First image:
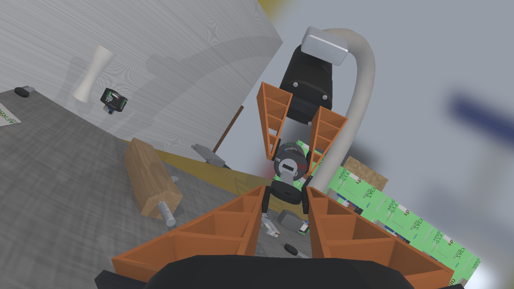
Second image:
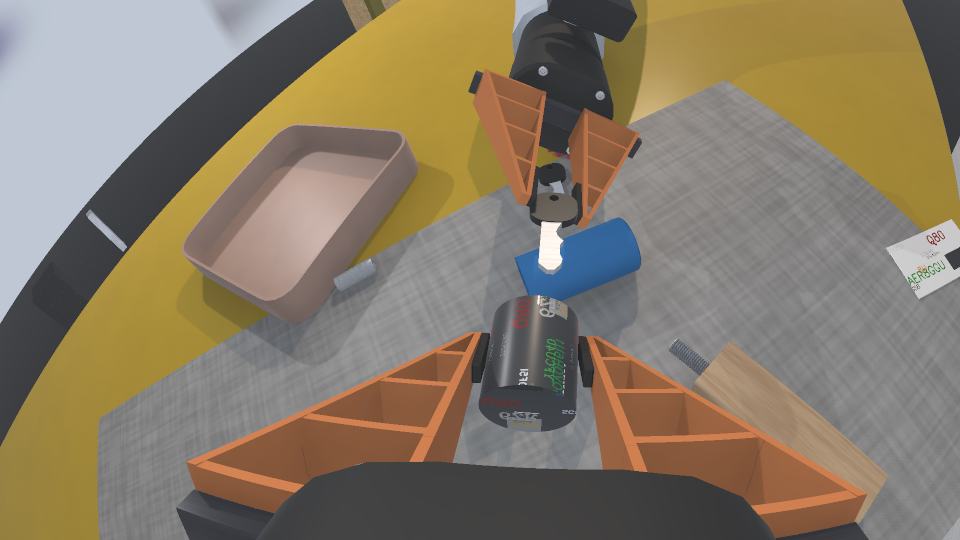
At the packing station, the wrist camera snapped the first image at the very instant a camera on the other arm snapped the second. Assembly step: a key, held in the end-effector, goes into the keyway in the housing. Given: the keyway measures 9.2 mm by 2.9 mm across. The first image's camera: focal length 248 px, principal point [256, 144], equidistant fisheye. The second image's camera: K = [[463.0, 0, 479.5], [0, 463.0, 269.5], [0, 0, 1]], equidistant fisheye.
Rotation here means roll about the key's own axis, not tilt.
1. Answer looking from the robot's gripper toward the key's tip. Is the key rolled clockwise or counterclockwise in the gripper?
clockwise
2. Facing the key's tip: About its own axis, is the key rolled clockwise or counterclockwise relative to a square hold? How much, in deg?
counterclockwise, 22 degrees
